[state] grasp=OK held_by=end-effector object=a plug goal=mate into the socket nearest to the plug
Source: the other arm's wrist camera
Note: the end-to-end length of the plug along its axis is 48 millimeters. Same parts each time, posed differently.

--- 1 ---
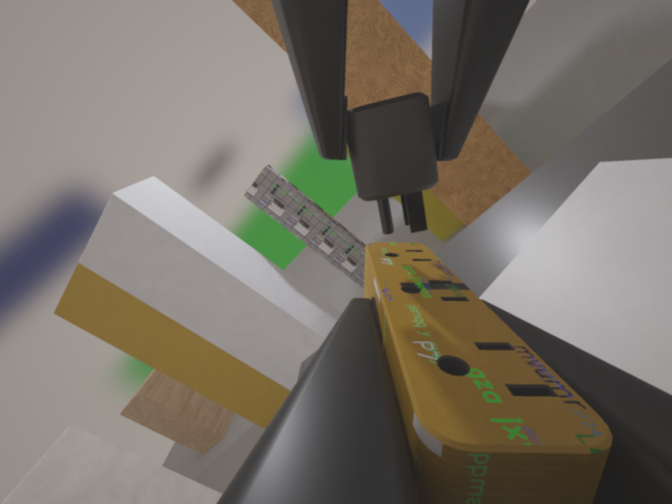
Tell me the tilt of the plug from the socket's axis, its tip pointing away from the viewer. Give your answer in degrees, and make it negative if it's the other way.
+3.8

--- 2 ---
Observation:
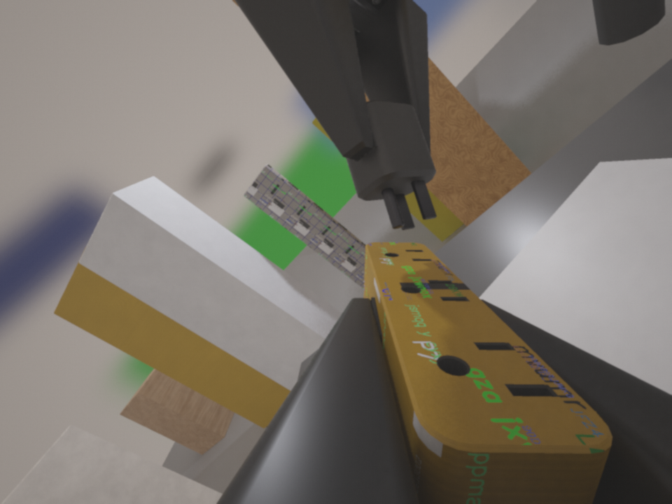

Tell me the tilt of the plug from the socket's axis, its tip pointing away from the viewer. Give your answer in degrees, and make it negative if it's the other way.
-20.7
